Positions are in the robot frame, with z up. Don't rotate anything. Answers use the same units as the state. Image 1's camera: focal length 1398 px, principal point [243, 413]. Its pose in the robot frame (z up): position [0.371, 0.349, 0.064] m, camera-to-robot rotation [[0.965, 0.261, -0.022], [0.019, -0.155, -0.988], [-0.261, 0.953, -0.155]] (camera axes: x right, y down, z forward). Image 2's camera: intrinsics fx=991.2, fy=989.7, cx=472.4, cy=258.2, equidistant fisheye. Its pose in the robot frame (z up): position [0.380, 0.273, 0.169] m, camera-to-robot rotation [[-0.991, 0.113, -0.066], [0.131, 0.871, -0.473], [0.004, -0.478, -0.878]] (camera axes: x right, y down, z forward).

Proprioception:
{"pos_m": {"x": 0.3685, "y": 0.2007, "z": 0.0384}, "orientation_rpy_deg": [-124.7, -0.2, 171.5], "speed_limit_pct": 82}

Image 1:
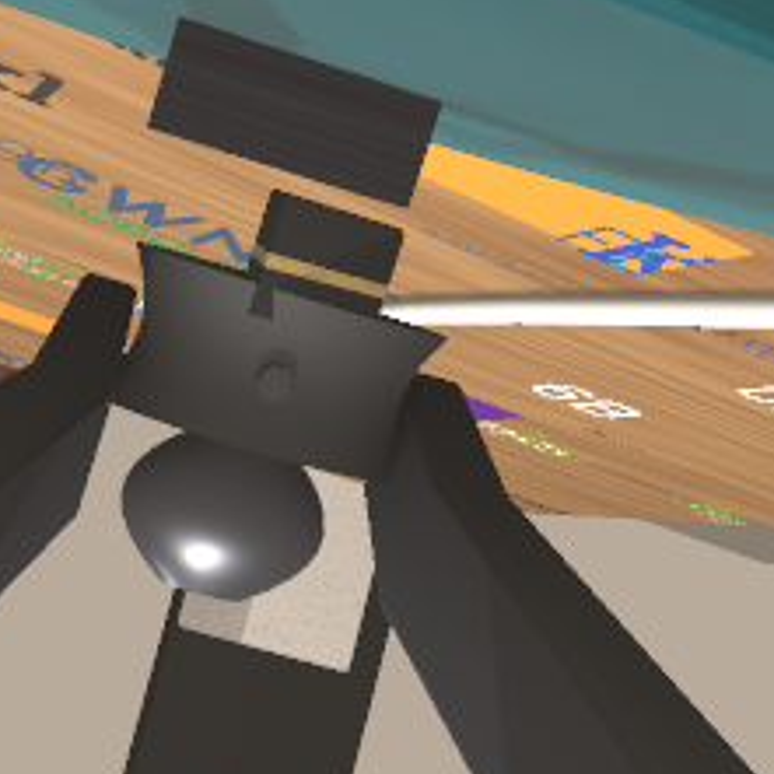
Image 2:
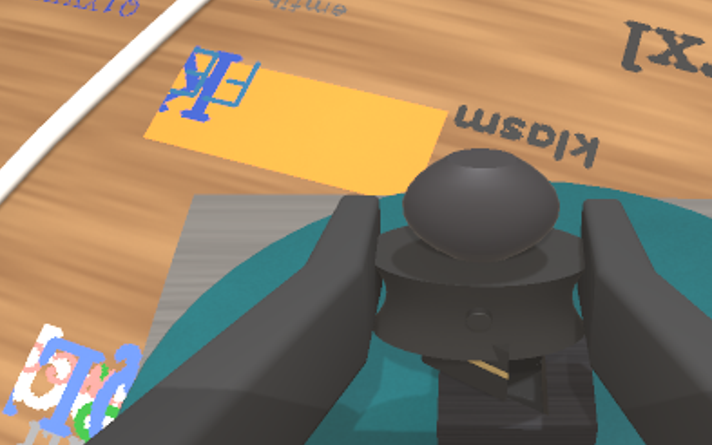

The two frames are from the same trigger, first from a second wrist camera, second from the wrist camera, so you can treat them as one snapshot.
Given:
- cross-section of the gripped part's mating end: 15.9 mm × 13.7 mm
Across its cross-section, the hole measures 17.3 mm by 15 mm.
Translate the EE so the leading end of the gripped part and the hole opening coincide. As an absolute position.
{"x": 0.3624, "y": 0.2025, "z": 0.0366}
